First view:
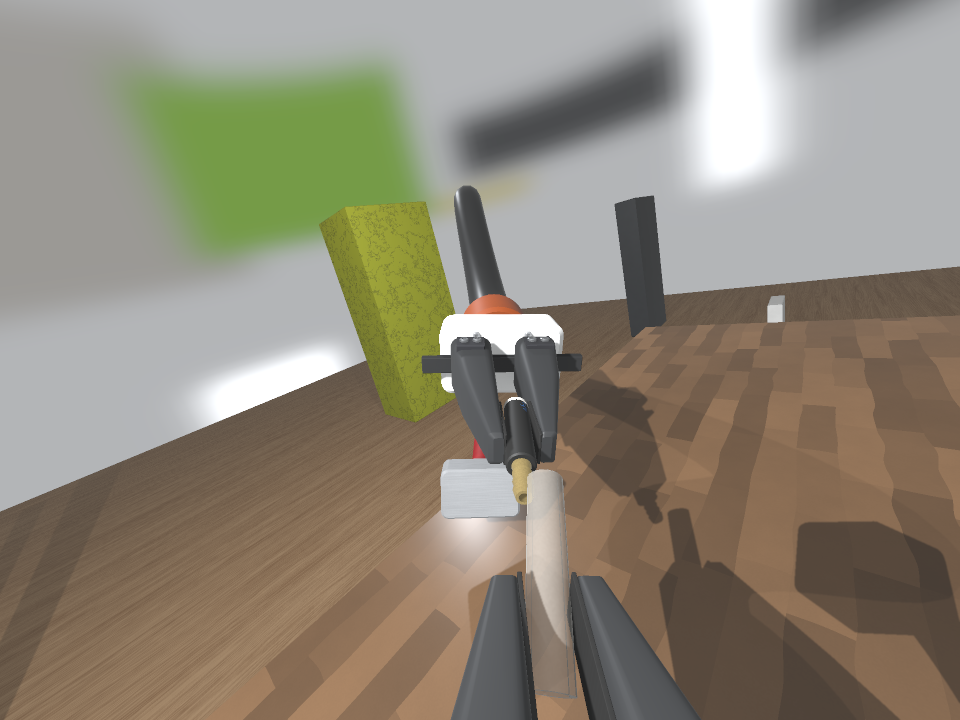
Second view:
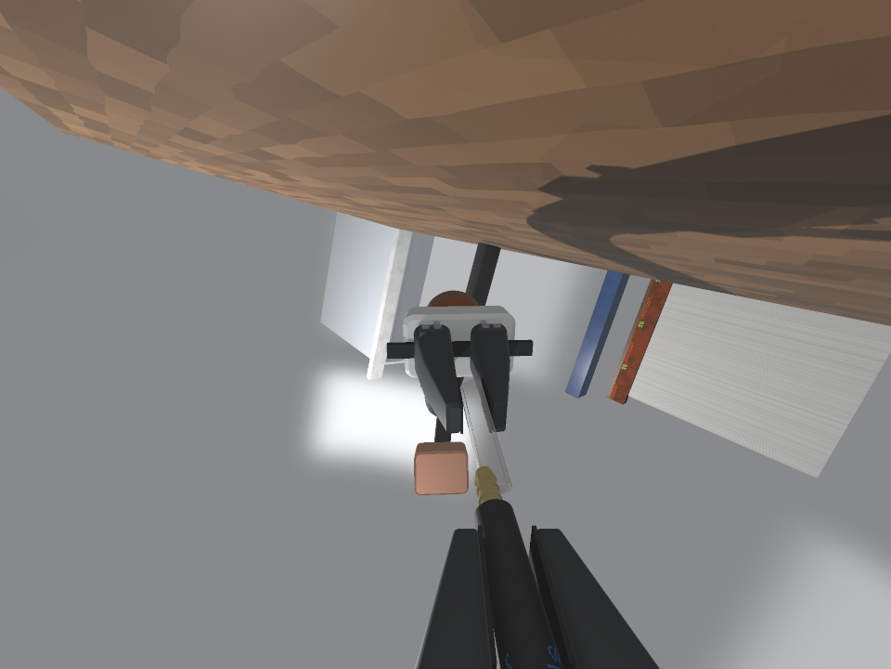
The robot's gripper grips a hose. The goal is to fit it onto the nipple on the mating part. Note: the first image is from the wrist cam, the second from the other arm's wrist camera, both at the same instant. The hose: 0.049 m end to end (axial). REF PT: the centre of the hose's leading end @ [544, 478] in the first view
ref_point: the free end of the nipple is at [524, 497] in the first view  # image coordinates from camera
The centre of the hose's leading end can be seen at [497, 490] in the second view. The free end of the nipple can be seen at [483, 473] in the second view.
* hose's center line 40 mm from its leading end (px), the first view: [548, 637]
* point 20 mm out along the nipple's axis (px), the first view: [529, 551]
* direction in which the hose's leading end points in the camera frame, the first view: [0.11, -0.65, 0.75]
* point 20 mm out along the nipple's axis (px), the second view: [474, 436]
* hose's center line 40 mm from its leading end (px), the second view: [474, 402]
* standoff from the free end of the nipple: 2.0 mm
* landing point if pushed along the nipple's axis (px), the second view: [498, 494]
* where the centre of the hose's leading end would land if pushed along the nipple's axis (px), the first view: [544, 473]
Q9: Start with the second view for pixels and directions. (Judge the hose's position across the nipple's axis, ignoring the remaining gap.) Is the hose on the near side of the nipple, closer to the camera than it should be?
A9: No
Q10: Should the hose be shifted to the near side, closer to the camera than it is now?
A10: Yes
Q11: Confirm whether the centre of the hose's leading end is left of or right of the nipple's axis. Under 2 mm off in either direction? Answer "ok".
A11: right
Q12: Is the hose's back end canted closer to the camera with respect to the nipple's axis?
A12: yes
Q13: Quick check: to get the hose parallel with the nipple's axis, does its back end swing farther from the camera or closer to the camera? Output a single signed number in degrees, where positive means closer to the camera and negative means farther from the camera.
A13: -21
